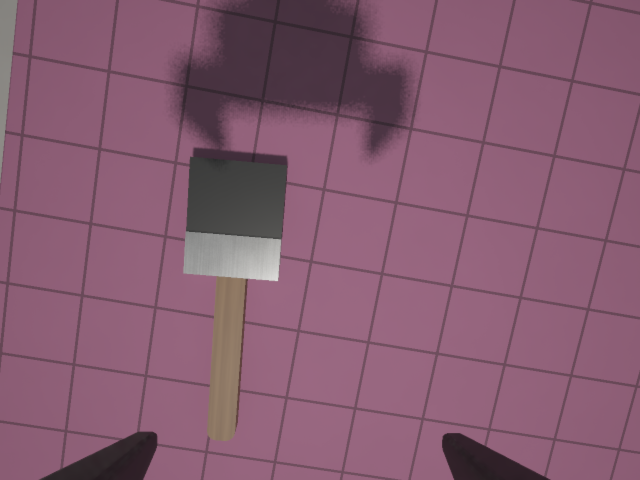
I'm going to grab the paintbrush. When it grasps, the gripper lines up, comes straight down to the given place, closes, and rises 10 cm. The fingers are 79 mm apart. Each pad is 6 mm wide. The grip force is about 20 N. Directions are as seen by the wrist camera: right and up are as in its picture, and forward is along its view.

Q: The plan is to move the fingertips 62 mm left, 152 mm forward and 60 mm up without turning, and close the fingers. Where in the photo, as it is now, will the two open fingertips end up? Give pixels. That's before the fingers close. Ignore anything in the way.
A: (145, 231) and (274, 234)

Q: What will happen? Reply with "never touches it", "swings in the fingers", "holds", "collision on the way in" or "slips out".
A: collision on the way in

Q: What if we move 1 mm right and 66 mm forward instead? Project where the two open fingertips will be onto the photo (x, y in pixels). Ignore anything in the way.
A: (216, 370) and (402, 372)

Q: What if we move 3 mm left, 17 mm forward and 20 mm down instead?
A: (167, 479) and (418, 479)

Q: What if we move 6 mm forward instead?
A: (164, 431) and (436, 432)

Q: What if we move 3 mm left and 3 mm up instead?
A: (148, 429) and (432, 430)

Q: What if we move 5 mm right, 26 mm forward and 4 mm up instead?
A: (200, 393) and (435, 395)

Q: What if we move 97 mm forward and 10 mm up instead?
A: (228, 332) and (389, 334)
